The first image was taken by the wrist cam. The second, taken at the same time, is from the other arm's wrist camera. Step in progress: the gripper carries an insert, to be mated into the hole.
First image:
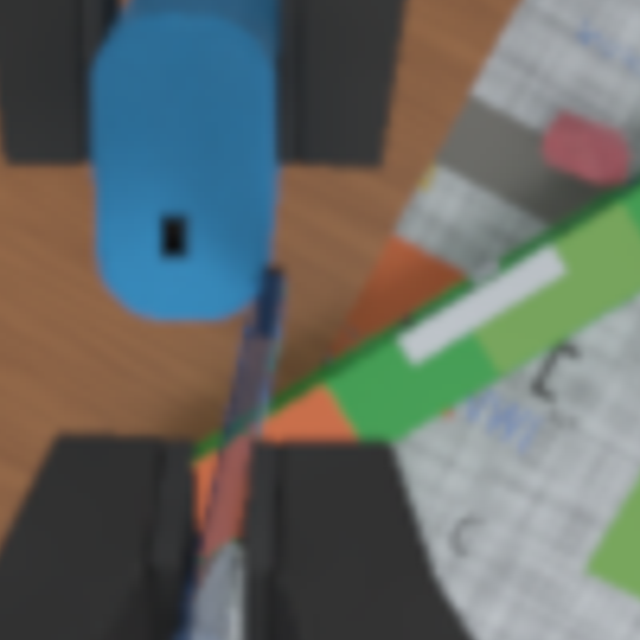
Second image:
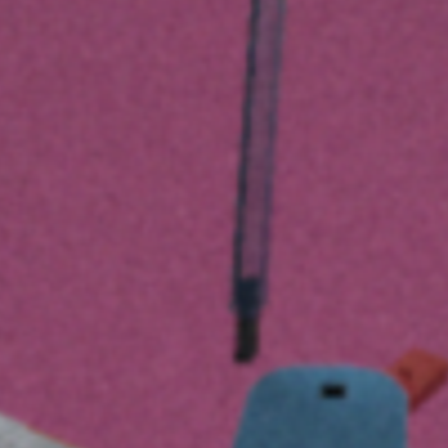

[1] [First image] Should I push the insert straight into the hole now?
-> Not yet. Swing the insert's rear end 2 degrees right, pivoting on its tip. Twist it 7 degrees counterclockwise, as seen from its rear end. Move the insert 10.1 mm left and 2.3 mm closer to the camera. Then guide it straight in.
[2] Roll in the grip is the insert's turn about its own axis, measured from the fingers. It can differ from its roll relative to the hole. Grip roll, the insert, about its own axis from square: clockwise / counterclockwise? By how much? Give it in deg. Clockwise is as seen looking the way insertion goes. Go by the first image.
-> Can't tell exactly from this view: somewhere between 15 degrees clockwise and 25 degrees counterclockwise. A closer look or another angle would help.
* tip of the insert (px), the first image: (273, 282)
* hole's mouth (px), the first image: (173, 236)
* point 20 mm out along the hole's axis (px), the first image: (153, 317)
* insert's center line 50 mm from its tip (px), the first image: (219, 553)
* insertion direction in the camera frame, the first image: [-0.09, -0.43, 0.90]
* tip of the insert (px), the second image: (246, 359)
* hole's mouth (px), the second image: (333, 390)
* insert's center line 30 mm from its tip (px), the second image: (263, 77)
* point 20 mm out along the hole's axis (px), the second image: (339, 201)
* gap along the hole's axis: 1.8 mm
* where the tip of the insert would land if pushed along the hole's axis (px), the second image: (246, 375)
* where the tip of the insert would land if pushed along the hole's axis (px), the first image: (273, 275)
